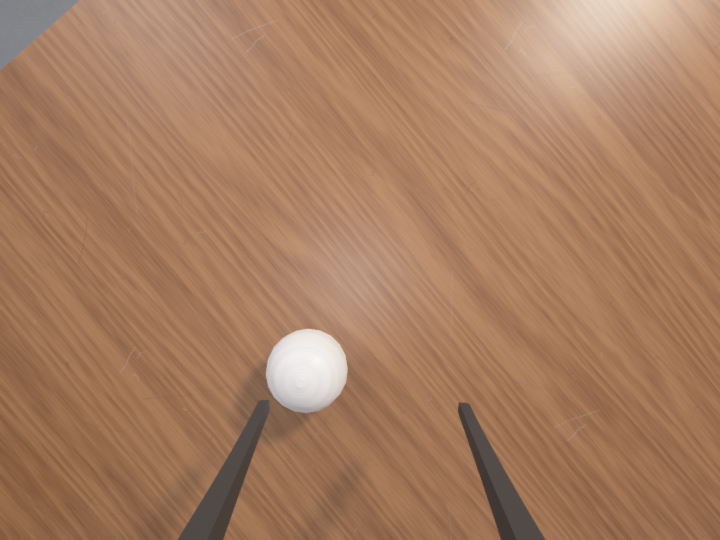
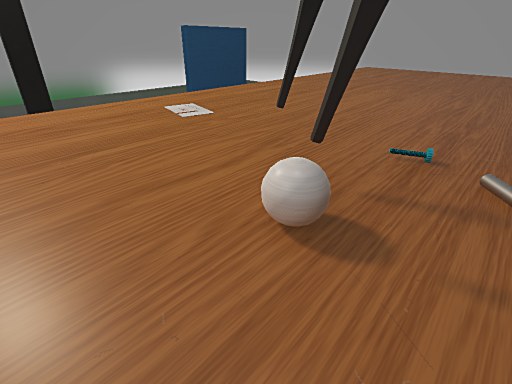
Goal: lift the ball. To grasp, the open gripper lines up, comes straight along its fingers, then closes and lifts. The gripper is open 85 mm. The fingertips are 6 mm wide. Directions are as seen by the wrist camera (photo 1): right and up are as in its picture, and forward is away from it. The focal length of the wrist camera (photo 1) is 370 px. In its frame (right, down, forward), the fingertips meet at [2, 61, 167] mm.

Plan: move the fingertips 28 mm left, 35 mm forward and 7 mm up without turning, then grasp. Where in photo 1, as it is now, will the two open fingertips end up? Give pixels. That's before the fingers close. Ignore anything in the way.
[233, 368] and [389, 370]

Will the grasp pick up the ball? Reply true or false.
true
